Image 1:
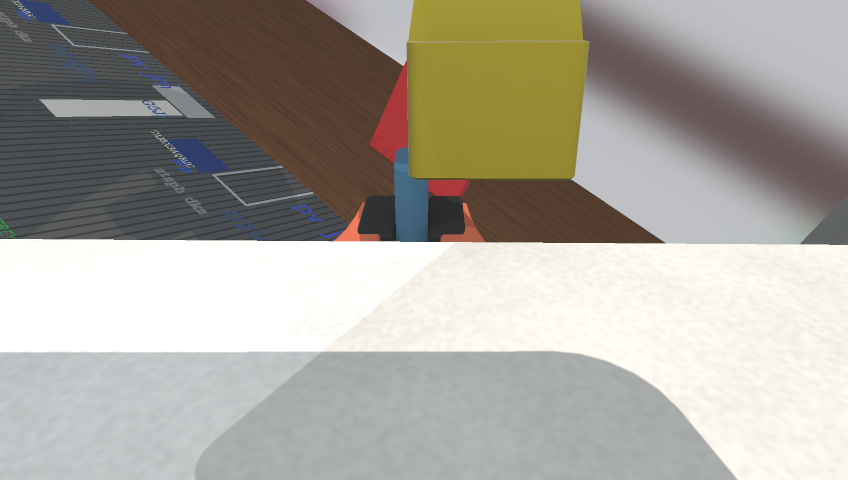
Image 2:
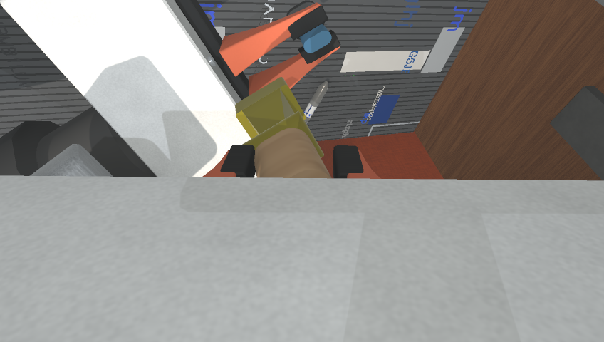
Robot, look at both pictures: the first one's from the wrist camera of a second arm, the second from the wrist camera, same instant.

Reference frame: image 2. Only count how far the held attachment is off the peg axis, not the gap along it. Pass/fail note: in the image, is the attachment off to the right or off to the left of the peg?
Off to the left

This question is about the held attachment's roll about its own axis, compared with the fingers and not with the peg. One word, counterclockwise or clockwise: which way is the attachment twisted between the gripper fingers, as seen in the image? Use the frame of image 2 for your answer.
counterclockwise

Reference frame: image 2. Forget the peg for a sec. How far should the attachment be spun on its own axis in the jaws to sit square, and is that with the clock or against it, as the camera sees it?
29 degrees with the clock

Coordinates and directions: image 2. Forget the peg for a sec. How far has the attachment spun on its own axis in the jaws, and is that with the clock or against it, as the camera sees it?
29 degrees against the clock

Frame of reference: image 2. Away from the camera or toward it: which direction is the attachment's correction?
Toward the camera.

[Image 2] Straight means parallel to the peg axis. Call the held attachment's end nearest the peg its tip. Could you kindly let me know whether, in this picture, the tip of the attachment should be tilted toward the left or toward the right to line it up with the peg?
The tip should be tilted toward the right.

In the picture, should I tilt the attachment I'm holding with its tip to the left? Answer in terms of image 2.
No

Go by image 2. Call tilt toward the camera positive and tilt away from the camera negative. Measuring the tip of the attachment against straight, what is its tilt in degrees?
-2°

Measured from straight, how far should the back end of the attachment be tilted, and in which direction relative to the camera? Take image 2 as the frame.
2°, away from the camera
